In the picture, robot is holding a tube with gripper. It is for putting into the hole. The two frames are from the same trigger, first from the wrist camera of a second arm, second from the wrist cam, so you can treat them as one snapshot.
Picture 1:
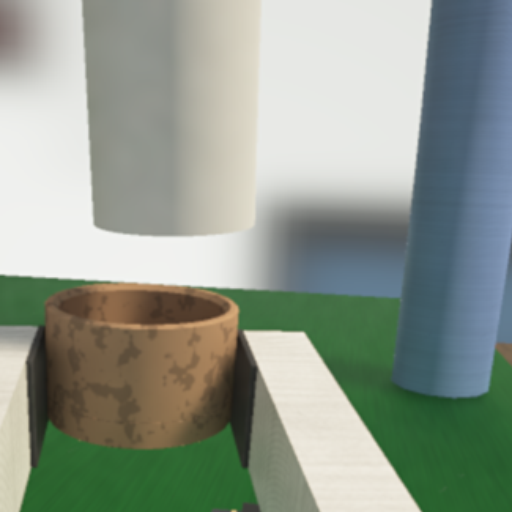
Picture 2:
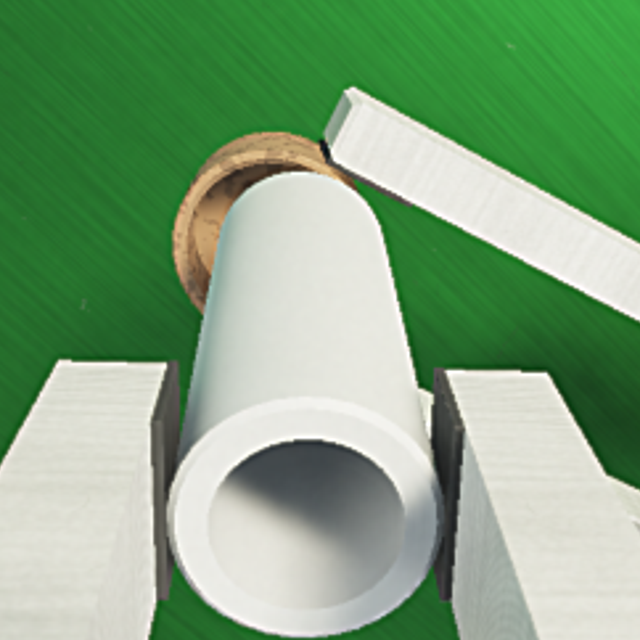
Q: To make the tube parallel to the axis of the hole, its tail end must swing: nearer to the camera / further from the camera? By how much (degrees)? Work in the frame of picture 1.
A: 2.3° further
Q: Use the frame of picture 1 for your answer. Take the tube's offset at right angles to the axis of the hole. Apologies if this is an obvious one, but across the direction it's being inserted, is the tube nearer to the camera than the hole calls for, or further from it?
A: nearer
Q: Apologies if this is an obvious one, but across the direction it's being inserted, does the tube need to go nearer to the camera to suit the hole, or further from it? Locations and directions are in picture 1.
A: further
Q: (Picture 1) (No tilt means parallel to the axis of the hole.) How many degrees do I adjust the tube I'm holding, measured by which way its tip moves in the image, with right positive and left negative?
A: -2.6°
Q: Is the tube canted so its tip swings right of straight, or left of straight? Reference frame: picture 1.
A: Right
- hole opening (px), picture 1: (142, 302)
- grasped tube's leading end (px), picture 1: (174, 222)
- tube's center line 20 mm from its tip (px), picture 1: (172, 111)
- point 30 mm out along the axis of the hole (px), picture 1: (145, 148)
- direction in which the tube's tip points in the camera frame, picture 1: [0.00, 0.93, 0.37]
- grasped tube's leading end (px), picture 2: (301, 254)
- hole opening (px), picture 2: (271, 250)
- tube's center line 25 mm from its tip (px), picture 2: (302, 299)
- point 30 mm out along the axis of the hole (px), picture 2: (266, 290)
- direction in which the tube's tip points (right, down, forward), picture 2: [-0.09, -0.45, 0.89]
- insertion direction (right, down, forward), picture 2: [-0.08, -0.40, 0.91]
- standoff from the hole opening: 17 mm
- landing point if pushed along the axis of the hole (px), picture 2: (302, 234)
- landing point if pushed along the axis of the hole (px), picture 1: (171, 307)
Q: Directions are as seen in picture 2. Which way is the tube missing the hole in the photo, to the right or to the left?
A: It's missing it to the right.
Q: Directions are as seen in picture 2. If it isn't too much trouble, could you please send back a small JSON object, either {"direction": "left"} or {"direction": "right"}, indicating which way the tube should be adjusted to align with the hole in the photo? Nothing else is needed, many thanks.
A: {"direction": "left"}
